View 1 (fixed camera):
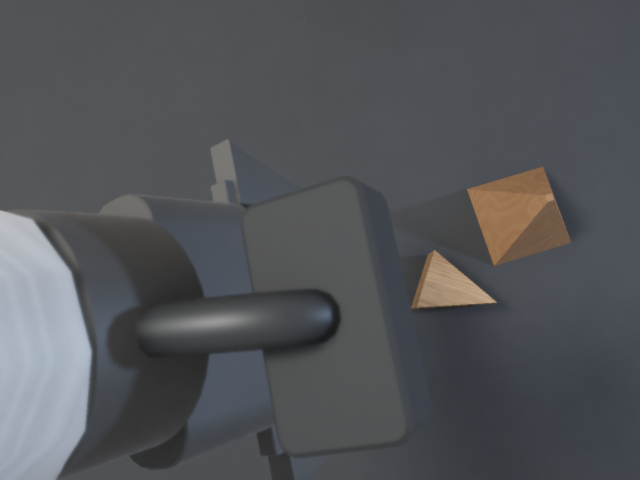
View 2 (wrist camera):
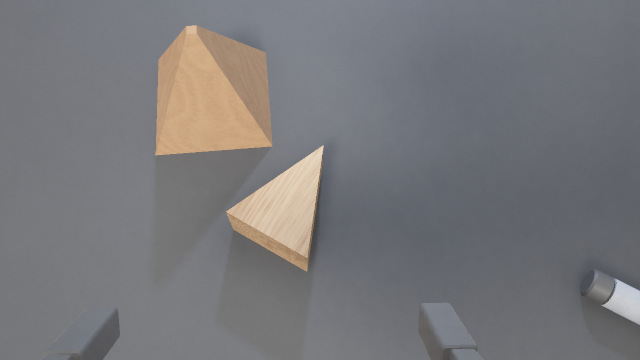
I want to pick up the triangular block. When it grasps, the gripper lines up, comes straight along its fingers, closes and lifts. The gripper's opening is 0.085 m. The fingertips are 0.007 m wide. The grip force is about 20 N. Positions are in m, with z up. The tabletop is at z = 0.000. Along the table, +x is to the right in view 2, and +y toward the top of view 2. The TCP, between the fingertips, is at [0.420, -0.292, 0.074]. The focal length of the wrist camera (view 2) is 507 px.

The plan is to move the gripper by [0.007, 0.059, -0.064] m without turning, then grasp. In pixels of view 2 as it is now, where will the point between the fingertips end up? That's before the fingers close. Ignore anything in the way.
[300, 206]

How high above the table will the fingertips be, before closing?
0.010 m

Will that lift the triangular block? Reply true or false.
true

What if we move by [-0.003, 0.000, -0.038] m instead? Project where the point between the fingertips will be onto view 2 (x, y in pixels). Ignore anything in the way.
[269, 335]

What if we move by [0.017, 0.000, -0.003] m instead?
[328, 321]

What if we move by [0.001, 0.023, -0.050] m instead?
[282, 277]

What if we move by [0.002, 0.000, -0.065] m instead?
[285, 343]
